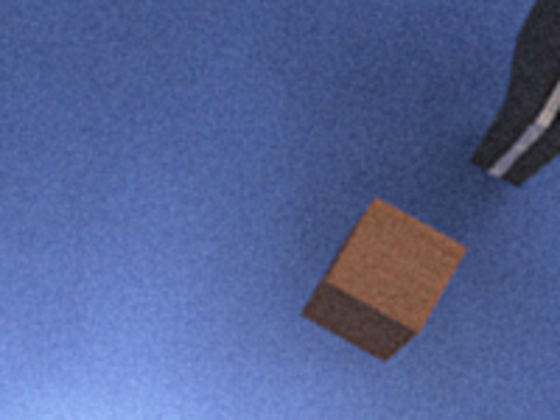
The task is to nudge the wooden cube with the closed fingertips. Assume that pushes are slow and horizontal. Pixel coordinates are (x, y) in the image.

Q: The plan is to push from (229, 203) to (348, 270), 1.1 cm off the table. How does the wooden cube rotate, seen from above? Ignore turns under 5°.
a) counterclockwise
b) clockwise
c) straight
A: c
